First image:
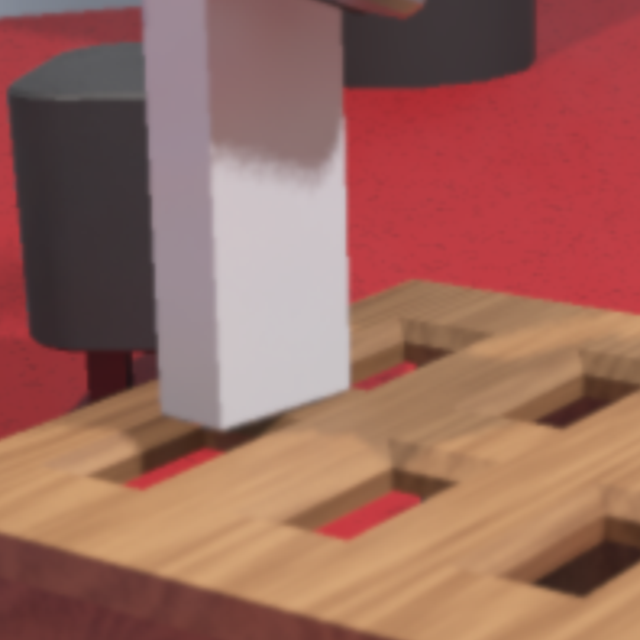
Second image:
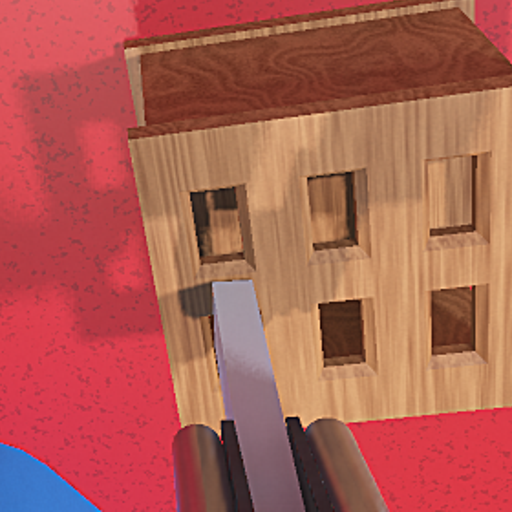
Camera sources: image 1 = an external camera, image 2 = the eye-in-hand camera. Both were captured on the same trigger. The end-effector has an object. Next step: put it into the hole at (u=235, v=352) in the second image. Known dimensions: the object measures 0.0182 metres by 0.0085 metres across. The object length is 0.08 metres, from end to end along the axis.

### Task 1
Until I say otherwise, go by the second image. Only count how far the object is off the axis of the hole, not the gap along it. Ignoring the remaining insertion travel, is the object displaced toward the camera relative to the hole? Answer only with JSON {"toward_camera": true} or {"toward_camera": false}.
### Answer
{"toward_camera": true}

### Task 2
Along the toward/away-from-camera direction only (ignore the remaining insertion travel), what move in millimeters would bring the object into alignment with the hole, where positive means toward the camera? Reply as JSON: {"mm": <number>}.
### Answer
{"mm": -11.9}

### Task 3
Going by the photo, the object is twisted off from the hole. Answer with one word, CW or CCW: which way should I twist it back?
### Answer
CCW

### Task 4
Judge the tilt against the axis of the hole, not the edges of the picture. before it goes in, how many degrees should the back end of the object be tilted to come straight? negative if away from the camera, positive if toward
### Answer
-2°
